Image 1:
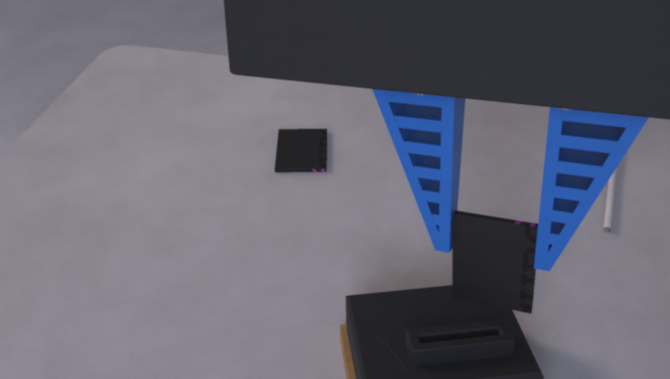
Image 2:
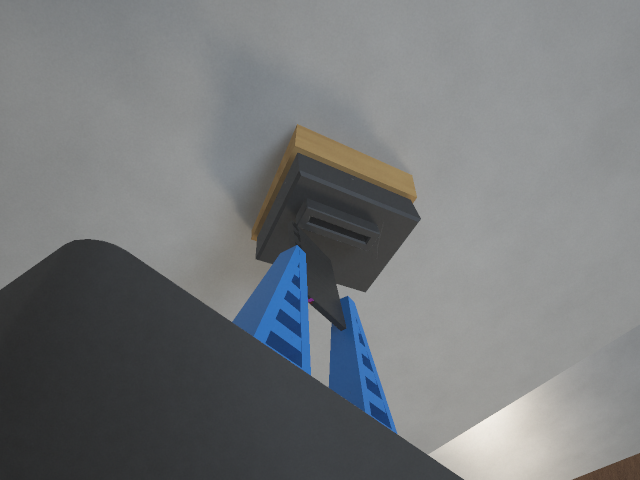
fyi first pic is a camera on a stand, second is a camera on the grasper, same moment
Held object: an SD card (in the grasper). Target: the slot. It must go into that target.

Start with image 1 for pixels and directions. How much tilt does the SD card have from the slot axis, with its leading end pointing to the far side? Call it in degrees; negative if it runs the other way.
1

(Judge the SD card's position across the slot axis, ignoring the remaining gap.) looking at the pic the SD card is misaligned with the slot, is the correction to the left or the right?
to the left

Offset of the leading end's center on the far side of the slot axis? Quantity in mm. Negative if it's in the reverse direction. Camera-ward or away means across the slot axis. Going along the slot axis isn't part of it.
8

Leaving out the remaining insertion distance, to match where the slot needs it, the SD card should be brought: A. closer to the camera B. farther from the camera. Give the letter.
A

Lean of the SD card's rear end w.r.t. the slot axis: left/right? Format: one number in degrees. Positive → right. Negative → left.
-3

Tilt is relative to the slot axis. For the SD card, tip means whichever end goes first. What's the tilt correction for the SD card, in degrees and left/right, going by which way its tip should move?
3° left

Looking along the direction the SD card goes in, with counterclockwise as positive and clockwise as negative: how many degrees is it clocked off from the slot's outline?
-29°

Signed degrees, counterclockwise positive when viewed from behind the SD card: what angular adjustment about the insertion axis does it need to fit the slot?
+29
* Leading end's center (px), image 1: [491, 303]
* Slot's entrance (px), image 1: [459, 334]
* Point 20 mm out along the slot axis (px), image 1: [464, 284]
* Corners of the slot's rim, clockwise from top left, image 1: [419, 335], [498, 327], [500, 333], [420, 341]
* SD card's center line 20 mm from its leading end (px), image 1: [493, 252]
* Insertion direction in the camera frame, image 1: [0.03, 0.83, 0.55]
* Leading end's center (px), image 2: [310, 242]
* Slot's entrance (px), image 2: [339, 230]
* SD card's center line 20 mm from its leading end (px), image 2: [317, 281]
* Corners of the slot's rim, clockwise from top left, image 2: [311, 217], [369, 238], [365, 243], [308, 222]
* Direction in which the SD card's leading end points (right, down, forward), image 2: [-0.13, -0.62, 0.77]
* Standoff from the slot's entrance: 7 mm
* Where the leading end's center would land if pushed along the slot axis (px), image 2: [308, 230]
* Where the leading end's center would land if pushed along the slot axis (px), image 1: [489, 320]

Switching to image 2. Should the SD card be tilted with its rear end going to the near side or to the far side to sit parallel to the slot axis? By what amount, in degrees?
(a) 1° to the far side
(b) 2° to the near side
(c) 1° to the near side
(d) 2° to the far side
b

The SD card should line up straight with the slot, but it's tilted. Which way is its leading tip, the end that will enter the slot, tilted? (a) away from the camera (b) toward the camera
b
